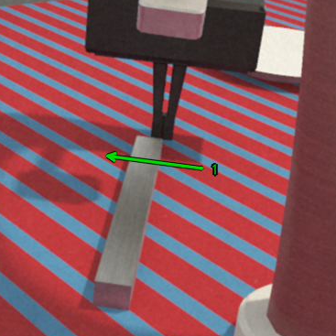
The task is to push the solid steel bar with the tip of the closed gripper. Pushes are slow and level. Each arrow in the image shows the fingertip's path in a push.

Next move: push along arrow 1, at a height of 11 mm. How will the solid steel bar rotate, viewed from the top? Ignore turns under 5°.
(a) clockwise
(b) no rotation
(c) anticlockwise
c
